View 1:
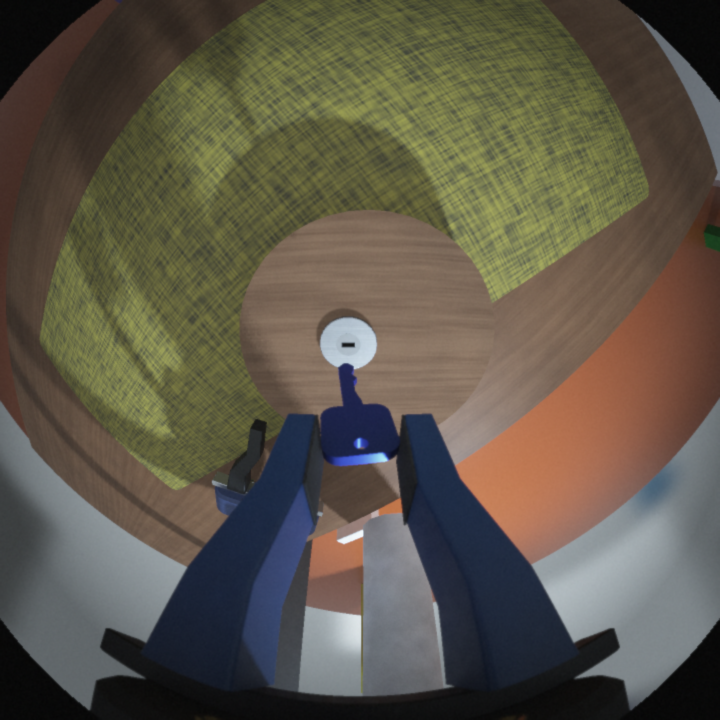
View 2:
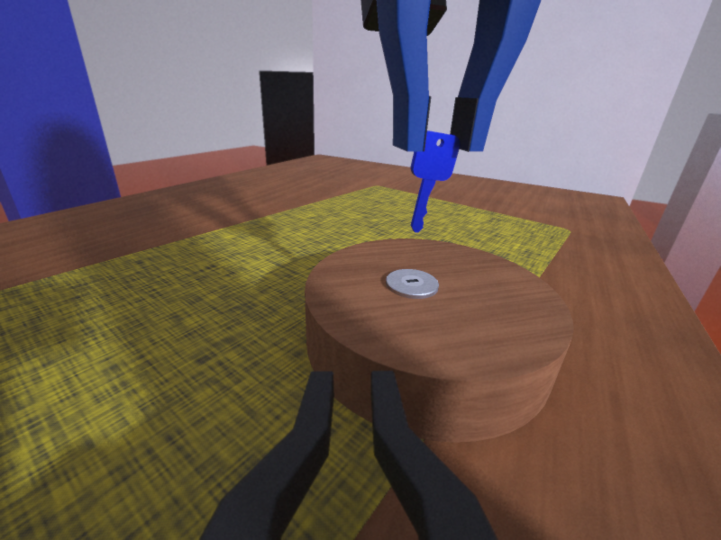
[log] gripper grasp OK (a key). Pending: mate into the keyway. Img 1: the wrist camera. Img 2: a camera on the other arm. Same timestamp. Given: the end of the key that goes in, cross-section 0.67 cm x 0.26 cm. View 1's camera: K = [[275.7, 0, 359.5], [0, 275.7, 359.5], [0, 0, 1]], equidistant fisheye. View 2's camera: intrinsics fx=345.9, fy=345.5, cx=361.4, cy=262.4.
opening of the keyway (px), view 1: [348, 344]
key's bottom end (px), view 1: [345, 365]
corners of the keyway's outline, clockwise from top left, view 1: [341, 342], [355, 342], [355, 347], [341, 347]
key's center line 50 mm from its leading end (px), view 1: [362, 455]
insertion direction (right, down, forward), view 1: [0.00, -0.47, 0.88]
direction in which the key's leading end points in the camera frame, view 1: [-0.14, -0.48, 0.87]
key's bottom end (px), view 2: [415, 231]
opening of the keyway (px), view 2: [412, 280]
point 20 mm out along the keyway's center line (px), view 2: [416, 249]
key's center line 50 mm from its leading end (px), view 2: [440, 136]
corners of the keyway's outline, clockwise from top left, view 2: [405, 280], [417, 278], [419, 281], [407, 282]
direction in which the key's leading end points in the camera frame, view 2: [-0.18, 0.89, 0.41]
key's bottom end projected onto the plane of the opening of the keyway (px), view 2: [410, 277]
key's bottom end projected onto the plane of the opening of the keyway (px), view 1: [348, 338]

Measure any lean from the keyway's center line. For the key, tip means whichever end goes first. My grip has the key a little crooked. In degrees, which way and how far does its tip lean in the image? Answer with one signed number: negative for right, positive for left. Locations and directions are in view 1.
8°

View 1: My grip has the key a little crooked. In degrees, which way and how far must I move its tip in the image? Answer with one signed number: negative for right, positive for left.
-8°

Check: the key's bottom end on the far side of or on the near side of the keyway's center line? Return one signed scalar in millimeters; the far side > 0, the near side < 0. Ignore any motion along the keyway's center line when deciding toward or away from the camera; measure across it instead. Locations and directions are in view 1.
-3.7

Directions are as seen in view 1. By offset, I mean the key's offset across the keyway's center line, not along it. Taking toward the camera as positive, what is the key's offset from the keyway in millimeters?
3.7 mm

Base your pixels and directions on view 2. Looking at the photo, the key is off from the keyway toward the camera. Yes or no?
No

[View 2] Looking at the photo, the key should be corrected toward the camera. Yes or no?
Yes
